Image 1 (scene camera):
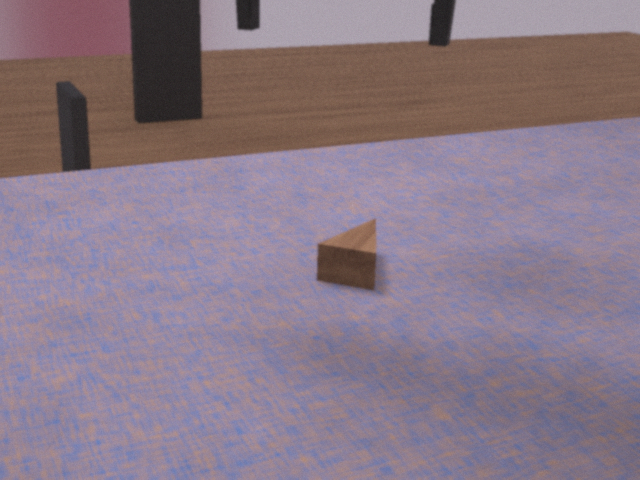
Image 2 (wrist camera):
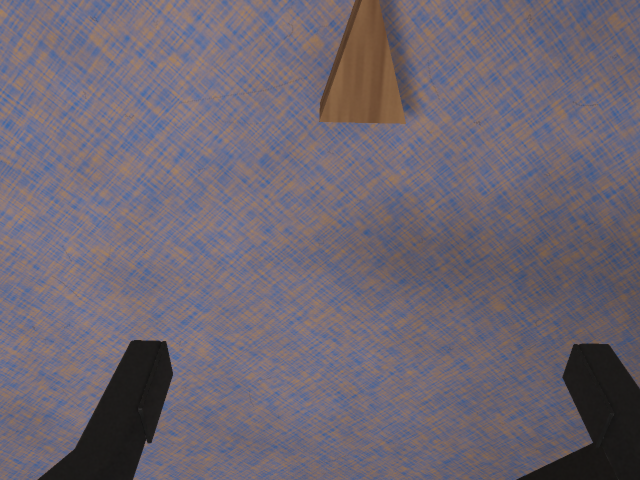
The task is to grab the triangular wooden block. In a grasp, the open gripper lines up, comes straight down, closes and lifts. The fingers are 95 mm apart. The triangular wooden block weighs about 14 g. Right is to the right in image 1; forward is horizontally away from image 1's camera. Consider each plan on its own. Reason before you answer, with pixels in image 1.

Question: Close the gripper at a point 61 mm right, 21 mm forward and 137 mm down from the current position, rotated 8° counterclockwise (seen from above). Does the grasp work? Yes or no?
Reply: Open fingertips: [354, 259] and [514, 275]
Their height above the table: 9 mm
Way in: a finger hits the triangular wooden block at [352, 239].
Answer: No

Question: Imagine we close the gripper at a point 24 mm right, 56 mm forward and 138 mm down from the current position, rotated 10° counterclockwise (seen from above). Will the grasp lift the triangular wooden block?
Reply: Open fingertips: [293, 239] and [443, 252]
Their height above the table: 7 mm
Way in: clear.
The fingers overlap it by 16 mm from their tips.
Width at the pads: 8 mm
Once gripped, the pads press on it about 20° from head-on.
Weight: about 14 g
Center of mass: [356, 255], 30 mm horizontally from the middle of where it's gripped
The pads can hold that.
Answer: Yes.
